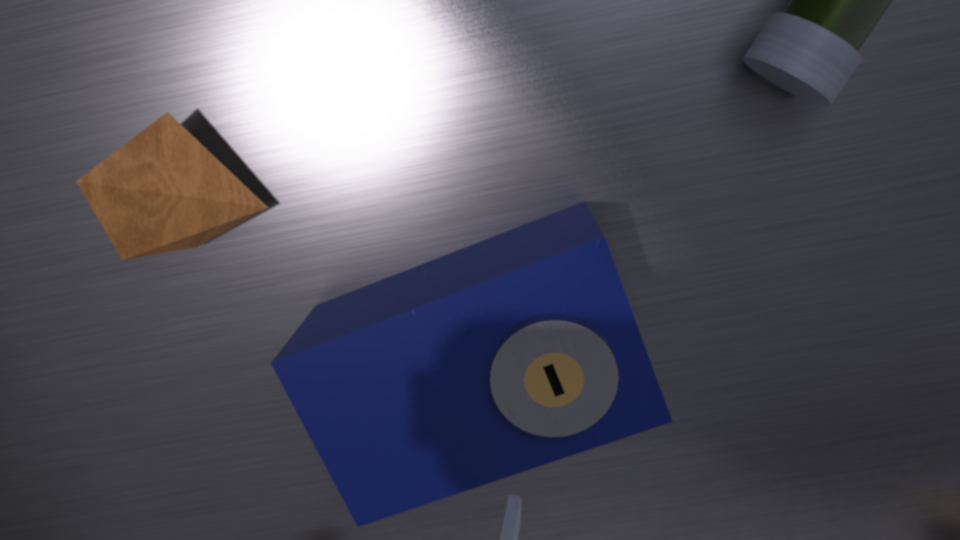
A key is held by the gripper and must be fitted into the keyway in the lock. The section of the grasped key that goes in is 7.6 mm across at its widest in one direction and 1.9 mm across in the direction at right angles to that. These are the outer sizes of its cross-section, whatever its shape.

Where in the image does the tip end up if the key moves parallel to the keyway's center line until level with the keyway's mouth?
(513, 396)
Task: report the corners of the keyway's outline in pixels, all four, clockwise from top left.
(542, 366), (552, 363), (565, 393), (555, 396)
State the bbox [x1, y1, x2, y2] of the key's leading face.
[510, 497, 521, 509]
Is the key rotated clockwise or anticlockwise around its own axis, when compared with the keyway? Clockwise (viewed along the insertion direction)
clockwise
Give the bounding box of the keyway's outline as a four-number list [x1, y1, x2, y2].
[542, 363, 565, 396]
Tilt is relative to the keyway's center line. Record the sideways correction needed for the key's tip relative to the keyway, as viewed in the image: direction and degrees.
Left, 7°
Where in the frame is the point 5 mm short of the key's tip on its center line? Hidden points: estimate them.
(512, 522)
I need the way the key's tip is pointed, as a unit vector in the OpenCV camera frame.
[0.15, -0.29, 0.94]
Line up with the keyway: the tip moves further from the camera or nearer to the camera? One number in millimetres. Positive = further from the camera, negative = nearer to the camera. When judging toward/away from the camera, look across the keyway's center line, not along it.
-3
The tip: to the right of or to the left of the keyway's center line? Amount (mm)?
left, 10 mm
